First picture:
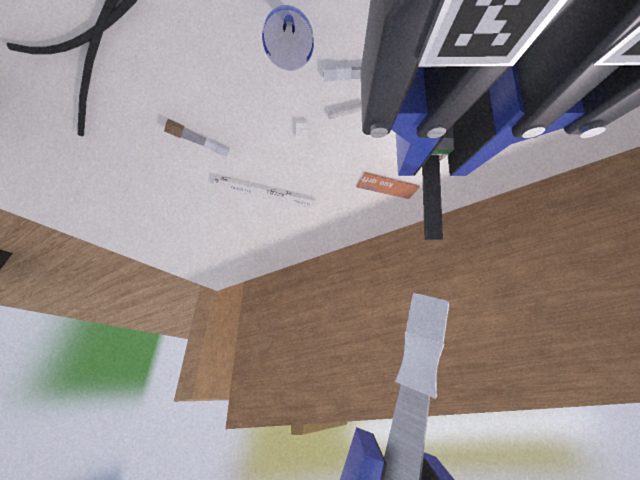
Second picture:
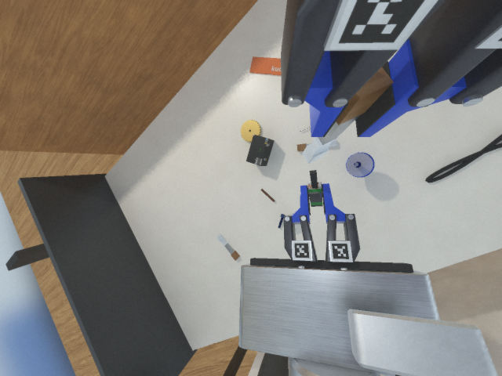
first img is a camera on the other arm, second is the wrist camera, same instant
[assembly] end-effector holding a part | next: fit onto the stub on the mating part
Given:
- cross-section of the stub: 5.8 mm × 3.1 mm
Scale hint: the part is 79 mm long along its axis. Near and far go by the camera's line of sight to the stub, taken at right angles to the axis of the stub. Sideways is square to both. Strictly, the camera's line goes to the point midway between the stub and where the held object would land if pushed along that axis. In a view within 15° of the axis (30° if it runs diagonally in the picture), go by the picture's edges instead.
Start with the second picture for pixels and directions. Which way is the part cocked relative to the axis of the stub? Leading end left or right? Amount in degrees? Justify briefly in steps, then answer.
Leading end at (312, 155)
50 mm back along its center line: (337, 121)
If it were straight, that would be at (307, 107)
The difference has a component of 28.7 px right
At about 2.01 px/mm, that's 28.7 / 2.01 = 14.3 mm
Its rear end leans asin(14.3 / 50) = 17° that way, so its leading end points left
=> Left, 17°
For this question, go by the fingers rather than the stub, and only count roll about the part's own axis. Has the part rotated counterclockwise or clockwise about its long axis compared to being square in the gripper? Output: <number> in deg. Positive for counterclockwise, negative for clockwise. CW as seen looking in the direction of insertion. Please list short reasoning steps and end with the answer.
Across its leading end, its midline runs from (309, 150) to (315, 160)
Square in the fingers, that would run from (311, 149) to (312, 161)
So it's rolled about 27° counterclockwise
=> 27
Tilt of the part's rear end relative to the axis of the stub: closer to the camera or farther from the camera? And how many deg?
Closer, 13°
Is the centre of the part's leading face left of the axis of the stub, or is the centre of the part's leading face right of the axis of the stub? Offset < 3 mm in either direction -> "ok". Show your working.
Leading end at (312, 155), stub at (313, 171)
Gap along the axis ≈ 22.9 mm
Pushed straight on, it lands at (313, 169)
Its miss has a component of 0.9 px right
Scale that way ≈ 1.2 px/mm
Offset = 0.9 / 1.2 = 0.8 mm
=> ok
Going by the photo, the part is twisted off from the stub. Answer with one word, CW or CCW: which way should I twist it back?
CW
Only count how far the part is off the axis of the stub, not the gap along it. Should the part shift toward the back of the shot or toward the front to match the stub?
Toward the front
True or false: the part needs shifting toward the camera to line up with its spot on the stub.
True
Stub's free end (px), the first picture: (433, 239)
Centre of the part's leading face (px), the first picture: (431, 299)
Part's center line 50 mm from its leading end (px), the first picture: (405, 450)
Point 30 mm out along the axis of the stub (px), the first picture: (436, 319)
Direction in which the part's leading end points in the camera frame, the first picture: [0.30, -0.90, 0.31]
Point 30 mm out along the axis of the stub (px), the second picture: (311, 153)
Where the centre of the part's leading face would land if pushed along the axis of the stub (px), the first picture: (429, 240)
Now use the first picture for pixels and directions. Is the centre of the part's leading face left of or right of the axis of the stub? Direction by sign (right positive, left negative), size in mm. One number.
-1.6
